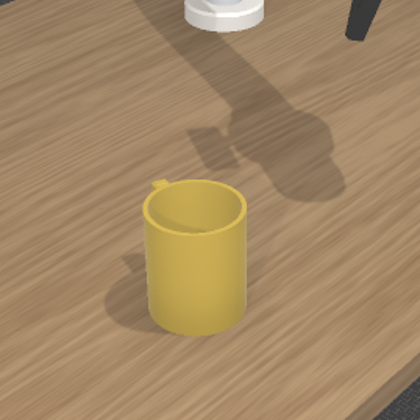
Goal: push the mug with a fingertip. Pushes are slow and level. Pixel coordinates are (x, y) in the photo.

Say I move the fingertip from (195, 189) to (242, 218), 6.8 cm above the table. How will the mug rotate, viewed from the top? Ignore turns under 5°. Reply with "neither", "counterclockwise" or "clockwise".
clockwise
